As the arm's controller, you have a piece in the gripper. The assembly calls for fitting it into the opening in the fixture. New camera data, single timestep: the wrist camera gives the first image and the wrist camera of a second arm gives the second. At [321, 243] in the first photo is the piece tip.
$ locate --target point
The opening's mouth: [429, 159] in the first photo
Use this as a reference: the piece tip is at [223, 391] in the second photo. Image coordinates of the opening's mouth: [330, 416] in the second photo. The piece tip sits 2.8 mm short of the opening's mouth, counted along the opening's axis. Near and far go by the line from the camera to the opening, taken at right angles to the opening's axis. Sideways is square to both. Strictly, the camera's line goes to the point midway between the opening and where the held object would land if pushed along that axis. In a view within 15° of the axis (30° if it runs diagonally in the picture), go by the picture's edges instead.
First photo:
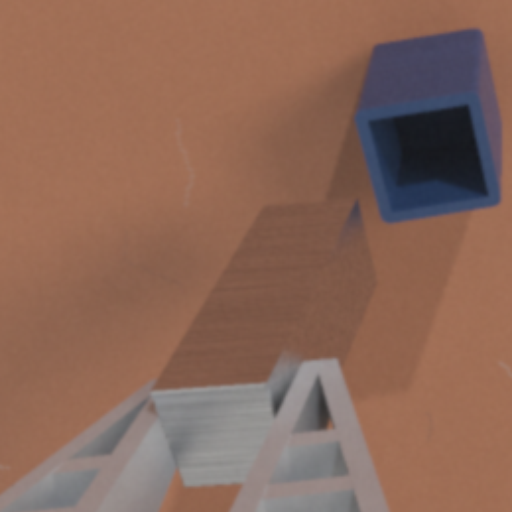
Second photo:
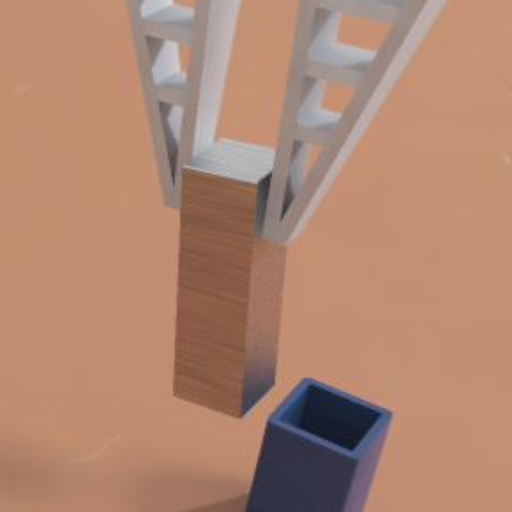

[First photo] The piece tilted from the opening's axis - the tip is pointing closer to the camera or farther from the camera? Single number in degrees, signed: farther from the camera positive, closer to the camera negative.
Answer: -3

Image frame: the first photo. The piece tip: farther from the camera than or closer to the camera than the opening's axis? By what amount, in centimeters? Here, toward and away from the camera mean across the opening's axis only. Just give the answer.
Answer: farther, 1.7 cm

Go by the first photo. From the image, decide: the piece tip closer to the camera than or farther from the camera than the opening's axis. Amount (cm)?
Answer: farther, 1.7 cm

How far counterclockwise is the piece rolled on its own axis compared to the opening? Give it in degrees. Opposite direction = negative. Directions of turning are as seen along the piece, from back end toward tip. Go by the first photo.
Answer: -2

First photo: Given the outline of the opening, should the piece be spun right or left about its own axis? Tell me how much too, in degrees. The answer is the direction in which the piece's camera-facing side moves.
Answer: left, 2 deg

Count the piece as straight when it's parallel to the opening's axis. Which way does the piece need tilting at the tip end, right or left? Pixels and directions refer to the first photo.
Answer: Left
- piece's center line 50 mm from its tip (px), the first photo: [228, 428]
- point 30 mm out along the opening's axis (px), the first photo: [418, 246]
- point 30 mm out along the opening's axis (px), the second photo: [364, 294]
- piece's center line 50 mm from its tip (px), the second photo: [238, 169]
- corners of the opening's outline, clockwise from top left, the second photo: [310, 383], [383, 413], [352, 451], [277, 419]
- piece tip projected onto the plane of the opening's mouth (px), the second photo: [221, 401]
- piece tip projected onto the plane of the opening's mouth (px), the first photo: [323, 235]
